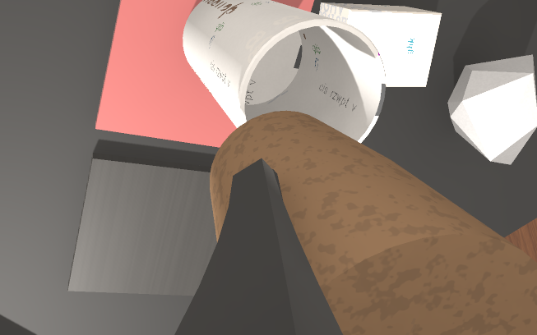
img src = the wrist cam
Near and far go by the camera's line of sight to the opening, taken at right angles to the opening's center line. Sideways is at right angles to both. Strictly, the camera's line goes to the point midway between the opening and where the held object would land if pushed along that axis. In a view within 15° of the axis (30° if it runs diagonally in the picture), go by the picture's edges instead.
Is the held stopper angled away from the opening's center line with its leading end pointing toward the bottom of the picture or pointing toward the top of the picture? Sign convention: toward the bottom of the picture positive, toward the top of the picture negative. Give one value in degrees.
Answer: -2
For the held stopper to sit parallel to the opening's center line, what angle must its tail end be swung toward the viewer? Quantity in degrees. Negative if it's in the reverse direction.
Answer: -1
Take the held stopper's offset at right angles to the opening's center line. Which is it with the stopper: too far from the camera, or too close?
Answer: Too close to the camera, 1.7 mm.
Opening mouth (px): (315, 99)
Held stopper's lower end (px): (277, 175)
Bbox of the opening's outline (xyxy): [245, 26, 381, 165]
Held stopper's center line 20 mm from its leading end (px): (319, 236)
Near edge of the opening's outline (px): (268, 50)
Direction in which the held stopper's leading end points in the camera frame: [-0.18, -0.30, 0.94]
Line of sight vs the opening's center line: 32°
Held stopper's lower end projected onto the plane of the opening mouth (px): (257, 149)
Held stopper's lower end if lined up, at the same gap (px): (343, 118)
